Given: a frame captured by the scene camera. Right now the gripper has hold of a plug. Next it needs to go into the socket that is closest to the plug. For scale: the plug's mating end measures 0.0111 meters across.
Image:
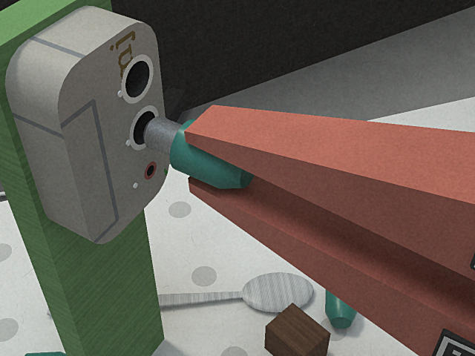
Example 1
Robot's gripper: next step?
It's lined up and straight, so push it straight in.
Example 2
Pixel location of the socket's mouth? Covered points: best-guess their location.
(144, 127)
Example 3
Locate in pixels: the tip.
(150, 130)
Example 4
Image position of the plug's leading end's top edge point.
(155, 119)
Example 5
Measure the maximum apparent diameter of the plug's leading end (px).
23 px
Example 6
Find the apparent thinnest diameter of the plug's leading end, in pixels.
12 px
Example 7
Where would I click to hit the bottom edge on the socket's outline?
(137, 144)
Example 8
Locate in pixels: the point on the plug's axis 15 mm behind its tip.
(188, 145)
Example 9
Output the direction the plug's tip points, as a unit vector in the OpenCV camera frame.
[-0.85, -0.36, 0.38]
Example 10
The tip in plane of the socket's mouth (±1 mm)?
No
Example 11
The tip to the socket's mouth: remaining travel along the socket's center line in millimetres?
2.5 mm
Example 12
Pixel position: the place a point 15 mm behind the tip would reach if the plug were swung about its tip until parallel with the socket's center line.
(188, 145)
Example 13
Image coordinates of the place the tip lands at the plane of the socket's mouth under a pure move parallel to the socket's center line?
(144, 127)
